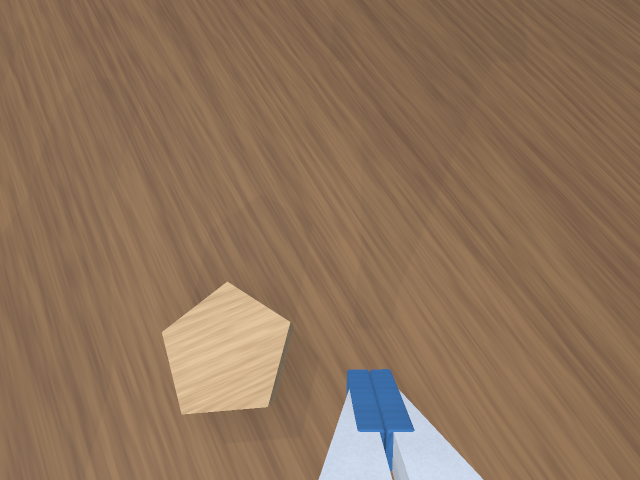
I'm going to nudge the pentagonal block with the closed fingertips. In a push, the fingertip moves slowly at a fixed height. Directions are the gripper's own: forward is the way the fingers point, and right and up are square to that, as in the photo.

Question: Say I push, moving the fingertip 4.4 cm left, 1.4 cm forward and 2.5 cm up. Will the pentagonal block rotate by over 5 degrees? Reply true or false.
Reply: true

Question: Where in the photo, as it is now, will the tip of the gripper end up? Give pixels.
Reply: [251, 306]
